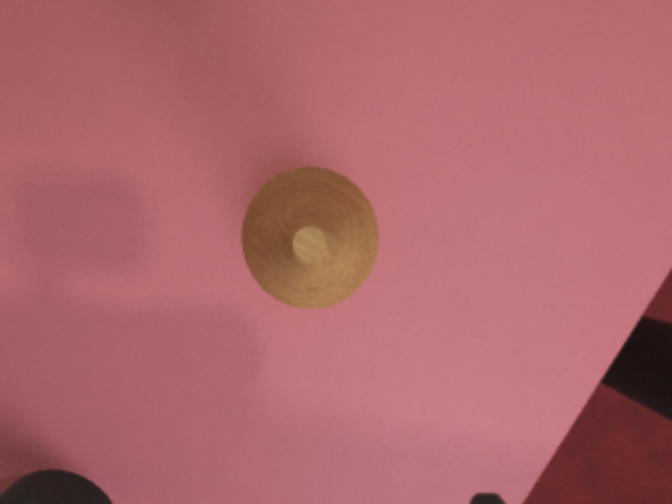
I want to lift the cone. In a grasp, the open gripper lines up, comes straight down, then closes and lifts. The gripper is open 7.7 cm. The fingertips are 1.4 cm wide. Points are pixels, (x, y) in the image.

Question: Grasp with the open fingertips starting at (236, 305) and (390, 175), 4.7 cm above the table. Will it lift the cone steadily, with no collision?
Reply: Yes.
